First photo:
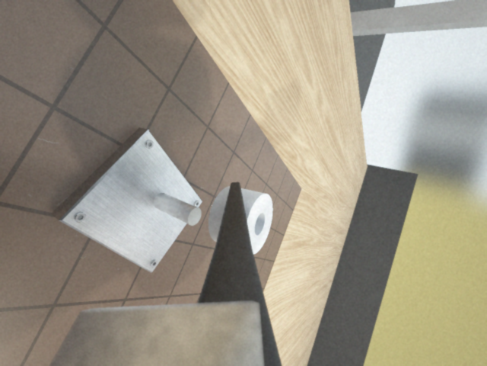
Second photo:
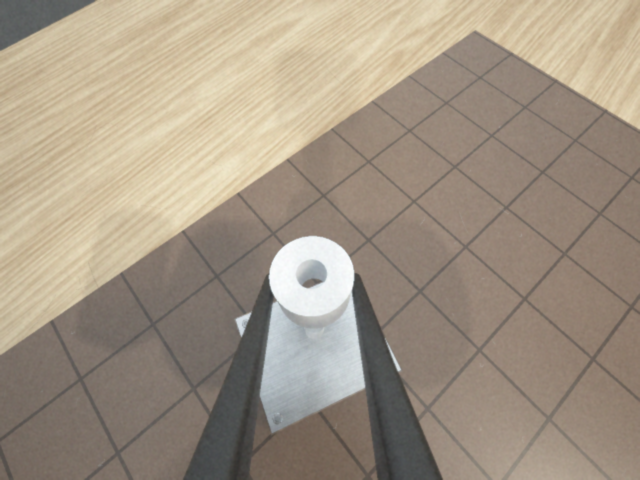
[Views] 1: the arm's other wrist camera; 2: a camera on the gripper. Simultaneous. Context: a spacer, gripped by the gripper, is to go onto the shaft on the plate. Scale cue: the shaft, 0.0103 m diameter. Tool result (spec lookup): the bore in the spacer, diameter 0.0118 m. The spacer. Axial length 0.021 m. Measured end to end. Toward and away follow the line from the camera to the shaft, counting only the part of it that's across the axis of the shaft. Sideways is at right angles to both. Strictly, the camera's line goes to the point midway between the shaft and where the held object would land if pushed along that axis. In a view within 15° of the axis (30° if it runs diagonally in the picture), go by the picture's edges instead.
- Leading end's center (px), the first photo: (225, 213)
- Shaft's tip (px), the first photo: (194, 216)
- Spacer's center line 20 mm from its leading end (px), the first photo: (258, 223)
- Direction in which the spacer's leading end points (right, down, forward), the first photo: [-0.85, -0.16, 0.50]
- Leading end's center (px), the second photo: (313, 291)
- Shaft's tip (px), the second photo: (314, 320)
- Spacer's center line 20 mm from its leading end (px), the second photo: (311, 274)
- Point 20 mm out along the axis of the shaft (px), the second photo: (314, 313)
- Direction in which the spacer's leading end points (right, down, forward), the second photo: [0.04, 0.48, 0.88]
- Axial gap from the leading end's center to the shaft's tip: 13.6 mm
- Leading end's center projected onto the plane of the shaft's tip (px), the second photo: (313, 298)
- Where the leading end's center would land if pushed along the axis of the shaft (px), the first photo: (207, 206)

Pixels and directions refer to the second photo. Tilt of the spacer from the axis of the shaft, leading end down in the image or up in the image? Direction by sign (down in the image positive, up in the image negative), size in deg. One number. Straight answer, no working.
5

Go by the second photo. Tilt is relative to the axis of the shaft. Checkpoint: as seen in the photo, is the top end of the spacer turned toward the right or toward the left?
left

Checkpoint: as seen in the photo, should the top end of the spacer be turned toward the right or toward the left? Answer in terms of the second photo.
right

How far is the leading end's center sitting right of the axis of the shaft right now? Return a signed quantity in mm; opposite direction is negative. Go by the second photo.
-0.2

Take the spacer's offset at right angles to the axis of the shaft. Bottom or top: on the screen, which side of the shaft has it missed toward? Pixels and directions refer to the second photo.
top
